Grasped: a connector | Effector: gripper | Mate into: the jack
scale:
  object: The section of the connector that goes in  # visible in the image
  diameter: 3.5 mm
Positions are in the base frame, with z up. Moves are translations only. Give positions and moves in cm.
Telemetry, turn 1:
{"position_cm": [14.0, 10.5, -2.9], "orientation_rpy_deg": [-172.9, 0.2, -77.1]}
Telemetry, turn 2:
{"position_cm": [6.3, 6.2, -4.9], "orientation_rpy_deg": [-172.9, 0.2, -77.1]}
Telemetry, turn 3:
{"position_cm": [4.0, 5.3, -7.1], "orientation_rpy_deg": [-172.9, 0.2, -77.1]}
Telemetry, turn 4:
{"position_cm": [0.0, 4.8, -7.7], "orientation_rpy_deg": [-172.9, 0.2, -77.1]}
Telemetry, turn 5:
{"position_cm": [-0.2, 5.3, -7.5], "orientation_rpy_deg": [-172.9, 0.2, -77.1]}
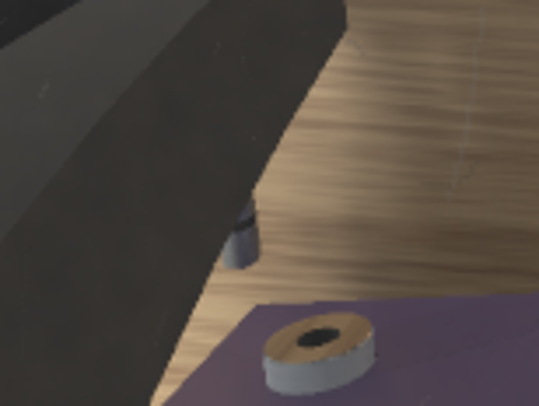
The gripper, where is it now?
[-0.2, 5.3, -7.5]
